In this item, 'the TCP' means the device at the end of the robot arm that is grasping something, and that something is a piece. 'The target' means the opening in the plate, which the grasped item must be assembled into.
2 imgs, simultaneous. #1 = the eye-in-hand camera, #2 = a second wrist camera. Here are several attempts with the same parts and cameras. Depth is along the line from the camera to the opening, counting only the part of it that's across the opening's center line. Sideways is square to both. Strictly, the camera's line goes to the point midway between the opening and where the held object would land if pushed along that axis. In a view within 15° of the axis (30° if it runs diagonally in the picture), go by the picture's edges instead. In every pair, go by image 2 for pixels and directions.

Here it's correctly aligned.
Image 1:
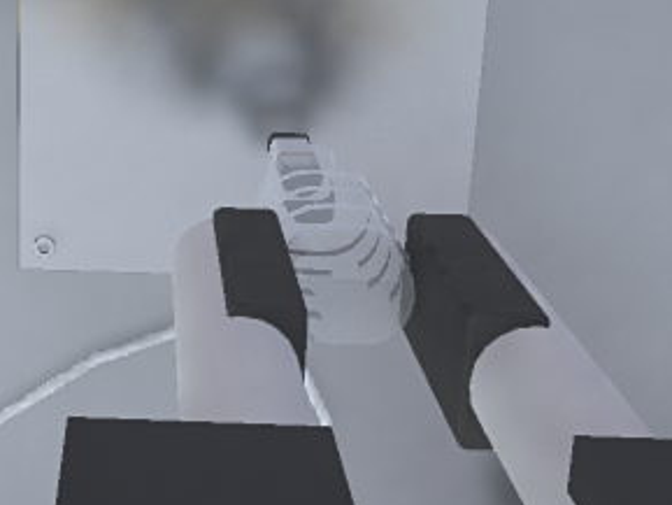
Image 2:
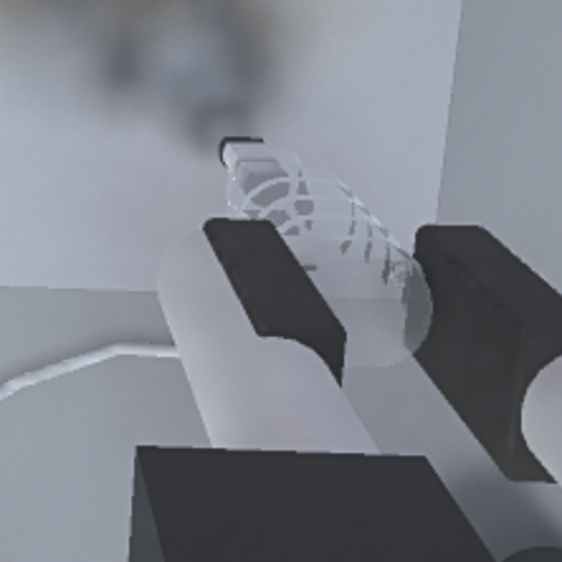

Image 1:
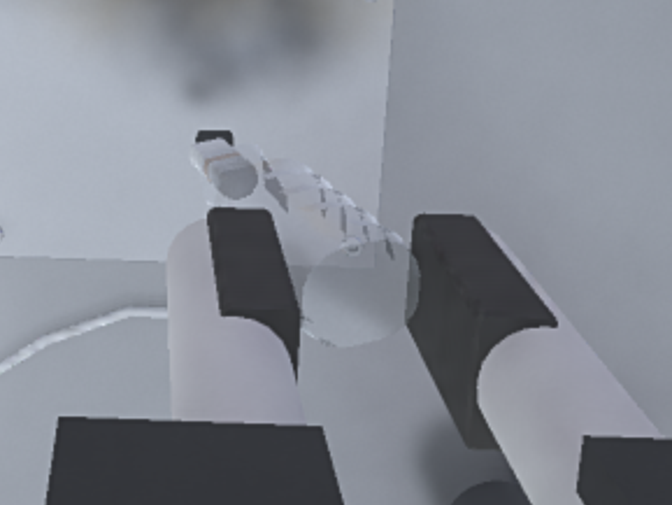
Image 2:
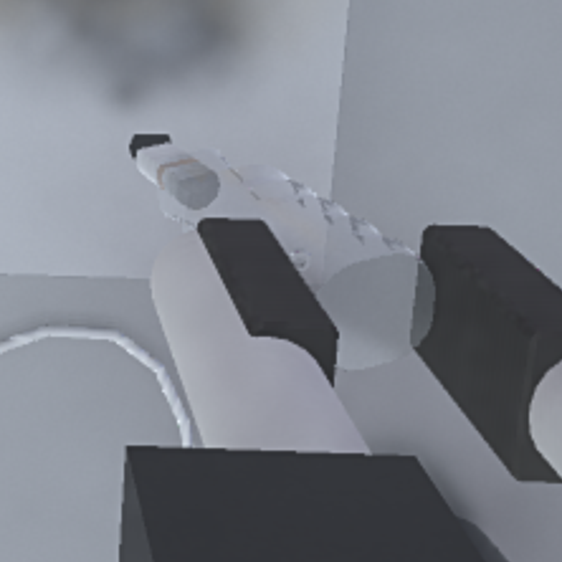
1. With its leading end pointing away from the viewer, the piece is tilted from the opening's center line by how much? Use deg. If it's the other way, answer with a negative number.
-8
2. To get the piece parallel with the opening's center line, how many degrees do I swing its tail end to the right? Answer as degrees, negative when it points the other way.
-14
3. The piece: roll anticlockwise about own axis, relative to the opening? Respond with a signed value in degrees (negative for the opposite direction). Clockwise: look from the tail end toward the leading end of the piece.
9
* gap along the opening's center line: 23 mm

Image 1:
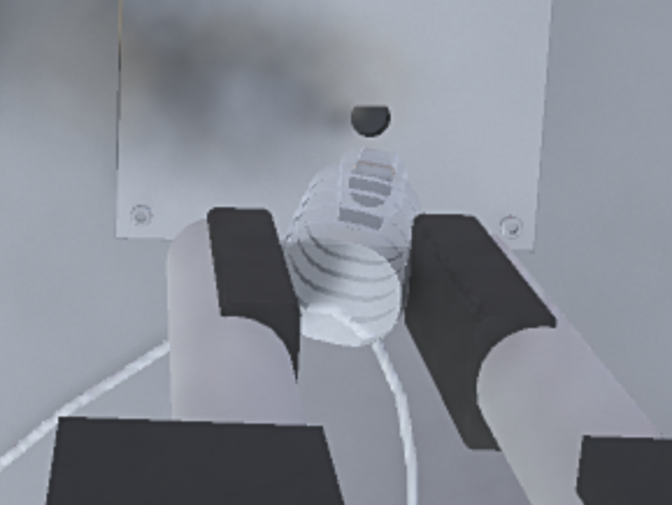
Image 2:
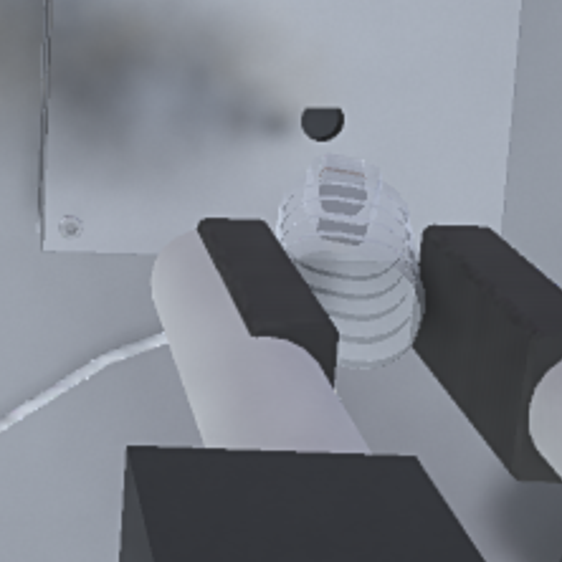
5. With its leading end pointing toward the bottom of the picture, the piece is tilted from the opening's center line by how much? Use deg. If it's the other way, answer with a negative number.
-4
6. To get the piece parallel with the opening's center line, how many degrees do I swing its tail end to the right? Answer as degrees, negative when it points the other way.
16
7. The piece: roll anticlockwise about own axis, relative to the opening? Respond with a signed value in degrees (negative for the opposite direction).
-5
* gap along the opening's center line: 21 mm
